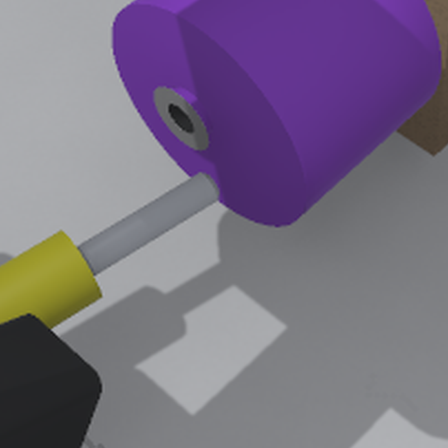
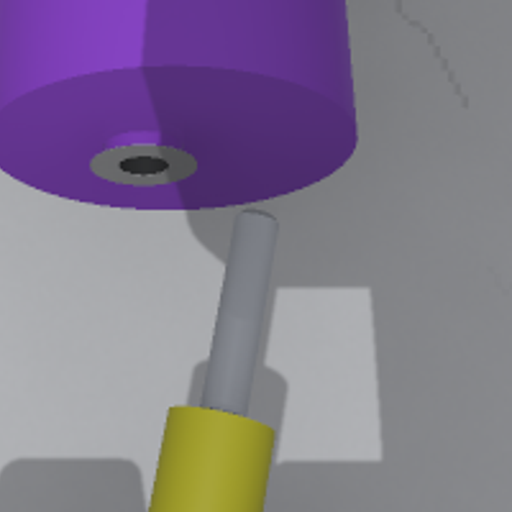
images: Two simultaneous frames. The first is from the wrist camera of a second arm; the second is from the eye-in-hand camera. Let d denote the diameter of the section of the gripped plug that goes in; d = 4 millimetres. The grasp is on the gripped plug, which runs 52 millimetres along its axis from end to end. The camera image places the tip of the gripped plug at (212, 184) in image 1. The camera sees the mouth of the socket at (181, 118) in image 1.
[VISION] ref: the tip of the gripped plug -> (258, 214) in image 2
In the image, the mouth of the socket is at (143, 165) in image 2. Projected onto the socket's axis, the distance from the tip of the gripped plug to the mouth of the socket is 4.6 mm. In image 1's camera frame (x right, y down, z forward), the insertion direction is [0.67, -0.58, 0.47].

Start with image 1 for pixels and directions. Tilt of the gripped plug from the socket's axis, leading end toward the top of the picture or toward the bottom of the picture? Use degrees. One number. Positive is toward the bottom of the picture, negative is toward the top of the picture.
9

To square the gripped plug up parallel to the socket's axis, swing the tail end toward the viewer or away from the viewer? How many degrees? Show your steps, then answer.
If it were straight, the gripped plug would be seen about 68° from end-on
It's seen about 77° from end-on
Its tail end leans 77 - 68 = 9° away from the viewer, so its leading end points toward the viewer
So: 9 deg toward

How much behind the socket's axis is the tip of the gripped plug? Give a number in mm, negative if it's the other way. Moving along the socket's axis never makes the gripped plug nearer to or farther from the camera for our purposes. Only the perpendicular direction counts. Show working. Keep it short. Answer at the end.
Image 1: leading end at (212, 184), socket at (181, 118)
Image 2: leading end at (258, 214), socket at (143, 165)
Let g be the gap along the axis, d the offset away from image 1's camera, and s the offset downward in image 1
s ≈ 8.6 mm
In image 1 it looks 2.0 mm out along the axis: 0.92 g + 0.39 d - 0.01 s = 2.0
In image 2 it looks 10.2 mm across the axis (right is positive): -0.54 d + 0.84 s = 10.2
Solving: g = 4.6 mm, d = -5.5 mm
So: -5.5

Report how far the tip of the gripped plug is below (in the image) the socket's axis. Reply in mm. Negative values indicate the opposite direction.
8.6
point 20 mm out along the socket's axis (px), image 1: (58, 217)
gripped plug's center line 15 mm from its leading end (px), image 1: (104, 250)
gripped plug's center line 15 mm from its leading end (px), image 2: (228, 384)
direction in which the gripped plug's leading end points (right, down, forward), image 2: [0.21, -0.86, 0.47]
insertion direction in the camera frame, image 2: [0.00, -0.85, 0.52]
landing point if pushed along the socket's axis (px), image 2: (256, 165)
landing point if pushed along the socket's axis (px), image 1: (239, 161)
